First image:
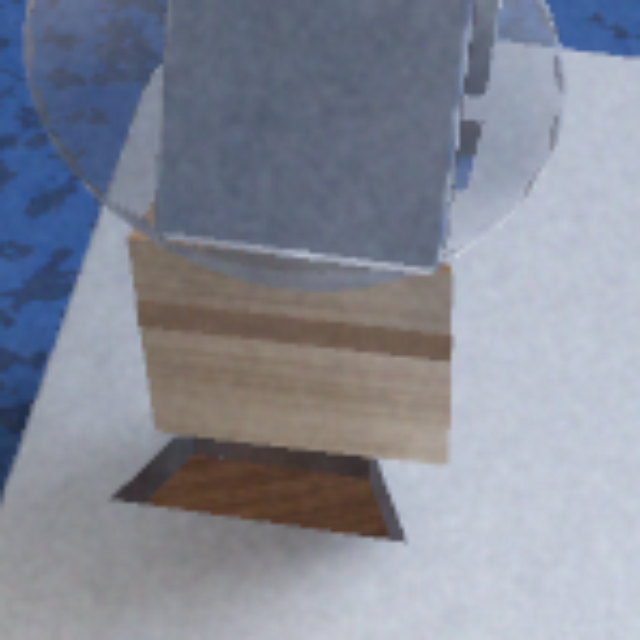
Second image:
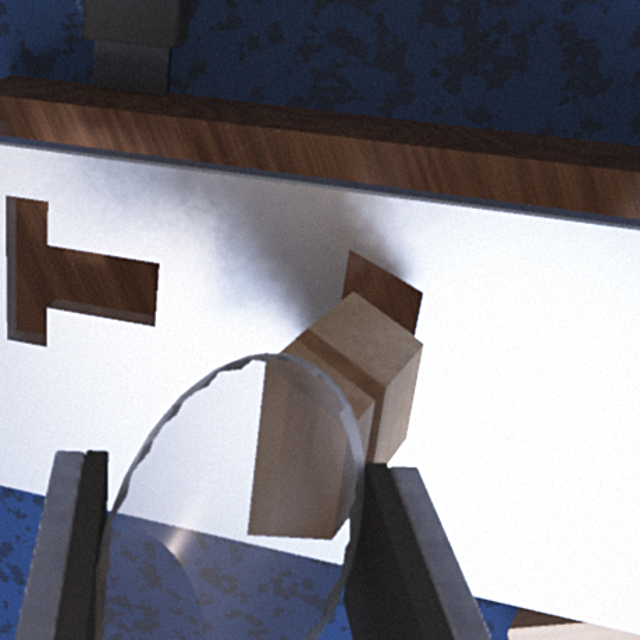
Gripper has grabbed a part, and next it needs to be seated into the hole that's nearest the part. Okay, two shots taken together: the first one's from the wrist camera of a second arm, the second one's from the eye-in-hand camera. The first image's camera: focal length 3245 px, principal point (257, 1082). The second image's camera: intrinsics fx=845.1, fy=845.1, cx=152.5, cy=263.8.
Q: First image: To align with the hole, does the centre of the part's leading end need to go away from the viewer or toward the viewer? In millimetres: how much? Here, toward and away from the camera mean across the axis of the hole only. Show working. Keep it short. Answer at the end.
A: The first image: tip at (311, 395), hole at (270, 475)
The second image: tip at (380, 377), hole at (375, 332)
Let g be the gap along the axis, d the offset away from the first image's camera, and s the offset to the right in the first image
s ≈ 3.0 mm
In the first image it looks 6.3 mm out along the axis: 0.75 g + 0.66 d - 0.01 s = 6.3
In the second image it looks 1.1 mm across the axis (right is positive): 1.0 d + 0.06 s = 1.1
Solving: g = 7.6 mm, d = 0.9 mm
=> toward, 0.9 mm

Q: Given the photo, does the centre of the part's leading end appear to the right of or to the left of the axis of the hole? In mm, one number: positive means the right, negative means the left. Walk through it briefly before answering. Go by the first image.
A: Tip at (311, 395), hole at (270, 475)
Gap along the axis ≈ 7.7 mm
Pushed straight in, it lands at (308, 469)
Its miss has a component of 37.4 px to the right
Scale that way ≈ 12.46 px/mm
Offset = 37.4 / 12.46 = 3.0 mm
=> 3.0

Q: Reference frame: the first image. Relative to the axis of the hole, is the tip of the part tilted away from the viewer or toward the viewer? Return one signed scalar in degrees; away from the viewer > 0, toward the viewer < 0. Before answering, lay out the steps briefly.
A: If it were straight, the part would be seen about 50° from end-on
It's seen about 32° from end-on
Its tail end leans 50 - 32 = 18° toward the viewer, so its tip points away from the viewer
=> 18

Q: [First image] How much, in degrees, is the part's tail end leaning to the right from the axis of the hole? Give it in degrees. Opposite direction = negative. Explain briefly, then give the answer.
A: Tip at (311, 395)
10 mm back along its center line: (307, 324)
If it were straight, that would be at (316, 292)
The difference has a component of 7.8 px to the left
At about 13.19 px/mm, that's 7.8 / 13.19 = 0.6 mm
Its tail end leans asin(0.6 / 10) = 3° that way, so its tip points to the right
=> -3
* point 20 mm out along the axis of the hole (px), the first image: (277, 273)
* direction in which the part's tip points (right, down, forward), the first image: [0.05, 0.34, 0.94]
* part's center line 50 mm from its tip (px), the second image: (184, 592)
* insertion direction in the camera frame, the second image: [0.27, -0.36, 0.89]
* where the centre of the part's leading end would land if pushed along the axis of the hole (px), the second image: (382, 352)
